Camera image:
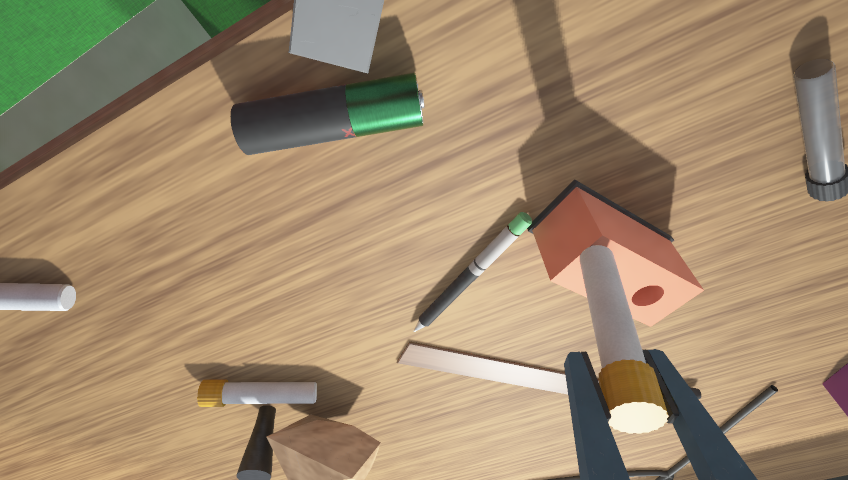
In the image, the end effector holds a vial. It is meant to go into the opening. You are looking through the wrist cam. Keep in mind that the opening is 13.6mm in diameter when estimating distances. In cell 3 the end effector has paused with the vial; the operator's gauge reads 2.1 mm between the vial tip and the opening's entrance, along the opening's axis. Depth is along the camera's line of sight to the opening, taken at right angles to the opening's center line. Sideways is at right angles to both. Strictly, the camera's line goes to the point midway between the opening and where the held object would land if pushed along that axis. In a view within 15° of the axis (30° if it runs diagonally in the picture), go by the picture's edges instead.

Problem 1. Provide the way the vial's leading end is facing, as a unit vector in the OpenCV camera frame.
[0.13, -0.62, 0.78]

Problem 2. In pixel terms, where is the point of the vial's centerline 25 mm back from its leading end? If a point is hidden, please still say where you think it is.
(607, 303)

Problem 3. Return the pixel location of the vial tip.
(595, 256)

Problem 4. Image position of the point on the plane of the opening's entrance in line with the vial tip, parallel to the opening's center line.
(594, 252)

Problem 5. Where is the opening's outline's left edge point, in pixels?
(632, 302)

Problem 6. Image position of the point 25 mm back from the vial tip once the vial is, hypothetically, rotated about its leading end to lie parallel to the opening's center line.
(620, 306)

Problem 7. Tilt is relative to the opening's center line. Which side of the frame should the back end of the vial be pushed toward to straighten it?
Right

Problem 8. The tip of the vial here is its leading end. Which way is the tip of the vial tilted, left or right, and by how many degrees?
Right, 7.2 degrees

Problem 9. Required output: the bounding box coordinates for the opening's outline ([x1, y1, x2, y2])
[631, 285, 664, 306]

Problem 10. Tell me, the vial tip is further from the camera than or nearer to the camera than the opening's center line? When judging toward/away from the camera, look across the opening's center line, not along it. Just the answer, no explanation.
nearer

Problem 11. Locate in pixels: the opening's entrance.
(647, 295)

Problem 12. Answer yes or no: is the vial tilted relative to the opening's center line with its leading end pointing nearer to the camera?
no

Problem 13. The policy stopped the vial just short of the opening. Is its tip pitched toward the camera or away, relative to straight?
Its tip is pitched away from the camera.
